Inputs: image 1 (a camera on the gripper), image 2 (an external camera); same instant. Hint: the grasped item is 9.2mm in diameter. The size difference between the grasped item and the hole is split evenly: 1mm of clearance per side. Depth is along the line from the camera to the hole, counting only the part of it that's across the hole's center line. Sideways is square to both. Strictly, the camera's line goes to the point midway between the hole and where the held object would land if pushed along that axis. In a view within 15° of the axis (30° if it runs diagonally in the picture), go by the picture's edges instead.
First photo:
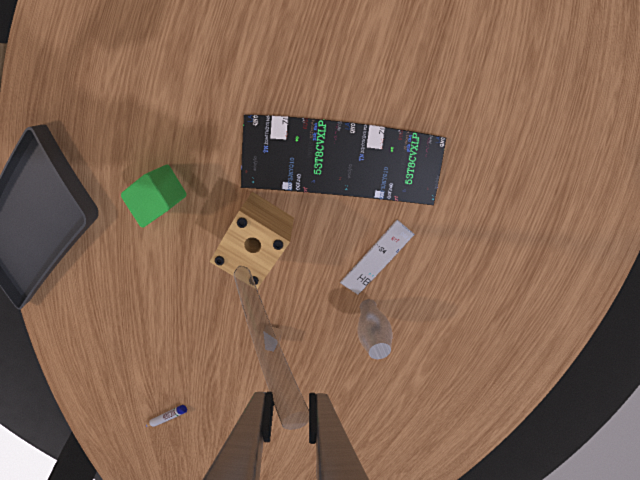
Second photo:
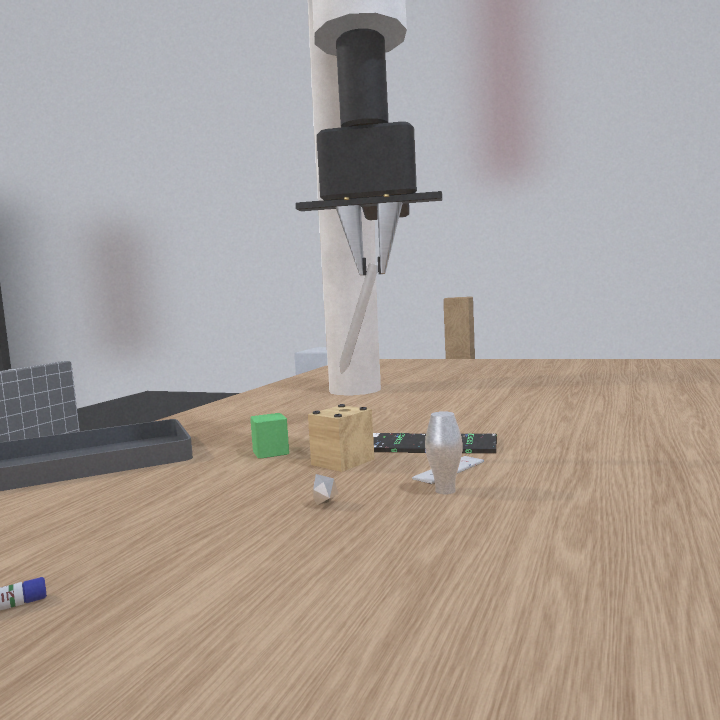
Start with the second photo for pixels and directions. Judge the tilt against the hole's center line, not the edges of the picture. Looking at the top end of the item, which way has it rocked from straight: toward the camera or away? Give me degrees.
Toward the camera, 4°

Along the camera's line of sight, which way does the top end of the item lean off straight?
Toward the camera

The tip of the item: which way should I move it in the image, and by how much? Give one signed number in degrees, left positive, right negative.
-20°

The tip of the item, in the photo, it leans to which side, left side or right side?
left

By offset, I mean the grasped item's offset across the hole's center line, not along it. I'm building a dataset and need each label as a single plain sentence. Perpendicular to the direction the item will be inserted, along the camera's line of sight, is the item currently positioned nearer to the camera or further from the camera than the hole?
It is positioned further from the camera.

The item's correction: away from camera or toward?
Toward the camera.
